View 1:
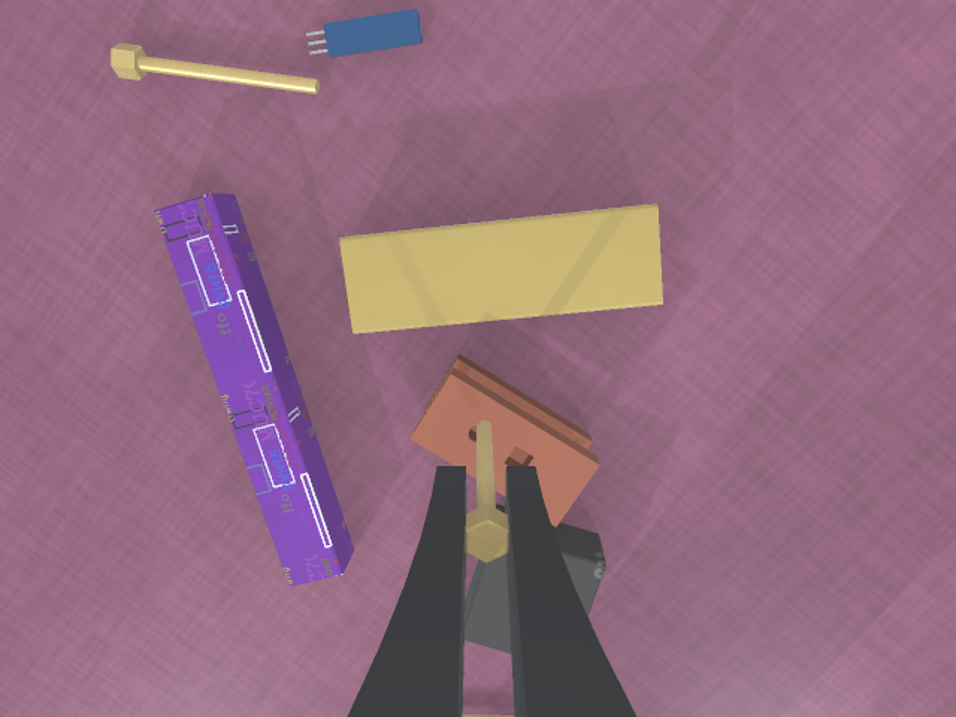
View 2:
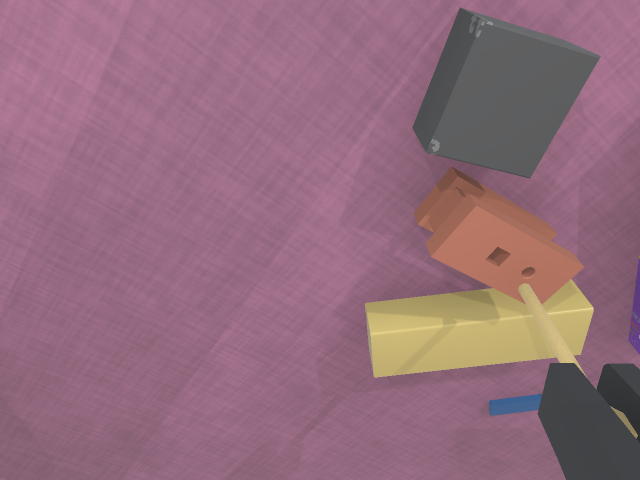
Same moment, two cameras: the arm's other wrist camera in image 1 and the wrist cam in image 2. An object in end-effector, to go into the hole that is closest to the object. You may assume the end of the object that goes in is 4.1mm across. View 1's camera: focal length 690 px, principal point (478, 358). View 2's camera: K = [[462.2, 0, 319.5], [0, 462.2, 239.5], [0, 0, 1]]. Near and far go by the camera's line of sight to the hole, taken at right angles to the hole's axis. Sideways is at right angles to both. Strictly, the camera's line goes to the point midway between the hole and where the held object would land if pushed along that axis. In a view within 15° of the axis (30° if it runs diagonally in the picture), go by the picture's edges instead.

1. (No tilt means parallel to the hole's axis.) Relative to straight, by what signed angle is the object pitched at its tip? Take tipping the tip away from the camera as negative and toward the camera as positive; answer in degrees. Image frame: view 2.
-5°
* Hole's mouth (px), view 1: (476, 434)
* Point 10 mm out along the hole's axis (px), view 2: (541, 292)
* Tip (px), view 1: (484, 427)
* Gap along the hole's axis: 0.41 cm
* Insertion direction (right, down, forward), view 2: [-0.04, -0.57, 0.82]
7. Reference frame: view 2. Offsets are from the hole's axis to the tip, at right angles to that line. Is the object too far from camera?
Yes
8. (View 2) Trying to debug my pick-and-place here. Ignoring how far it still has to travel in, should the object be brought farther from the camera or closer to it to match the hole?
Closer
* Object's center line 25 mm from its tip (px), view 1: (485, 466)
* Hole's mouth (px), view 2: (528, 273)
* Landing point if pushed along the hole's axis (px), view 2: (519, 280)
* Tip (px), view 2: (524, 288)
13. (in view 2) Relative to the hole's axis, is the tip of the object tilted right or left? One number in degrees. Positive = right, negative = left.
0
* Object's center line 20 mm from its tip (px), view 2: (547, 327)
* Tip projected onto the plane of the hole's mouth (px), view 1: (484, 423)
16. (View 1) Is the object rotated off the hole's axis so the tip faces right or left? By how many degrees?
4° left
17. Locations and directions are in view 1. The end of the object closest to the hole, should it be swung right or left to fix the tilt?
It should be swung right.
